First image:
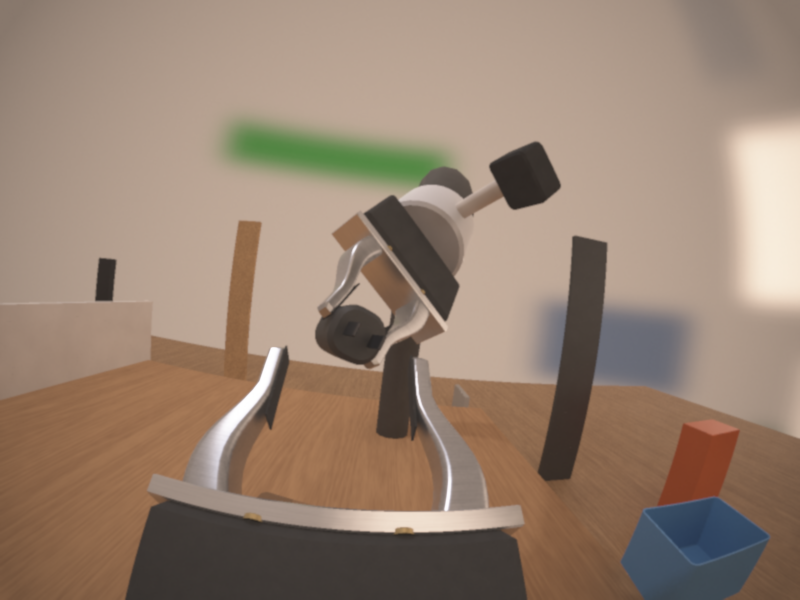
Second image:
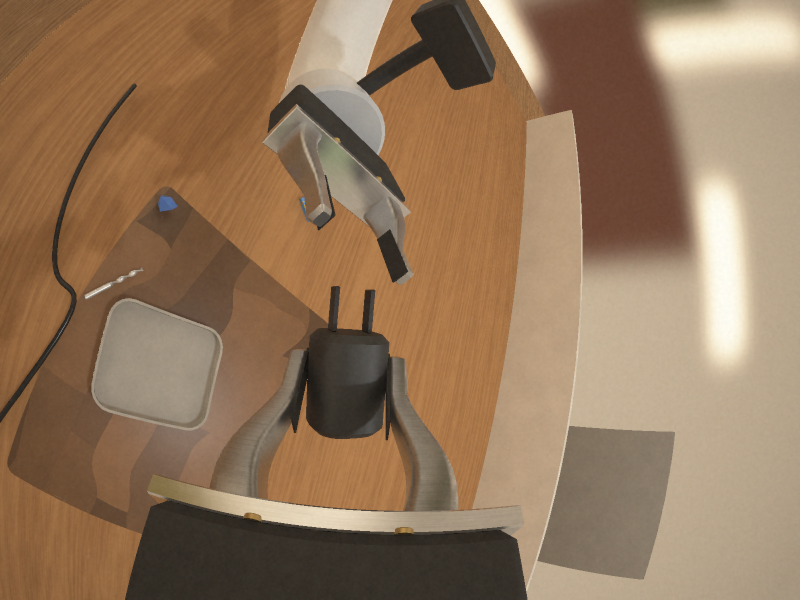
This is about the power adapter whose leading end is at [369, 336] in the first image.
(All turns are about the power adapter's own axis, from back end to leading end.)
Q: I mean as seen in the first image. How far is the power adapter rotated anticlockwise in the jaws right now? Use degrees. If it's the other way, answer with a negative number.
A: +22
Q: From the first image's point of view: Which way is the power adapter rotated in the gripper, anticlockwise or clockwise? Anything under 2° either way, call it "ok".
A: Anticlockwise
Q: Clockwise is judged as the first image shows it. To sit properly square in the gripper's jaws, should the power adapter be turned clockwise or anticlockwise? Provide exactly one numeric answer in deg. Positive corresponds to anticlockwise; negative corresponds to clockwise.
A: -22
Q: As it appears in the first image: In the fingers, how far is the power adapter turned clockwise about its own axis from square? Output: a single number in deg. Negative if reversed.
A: -22
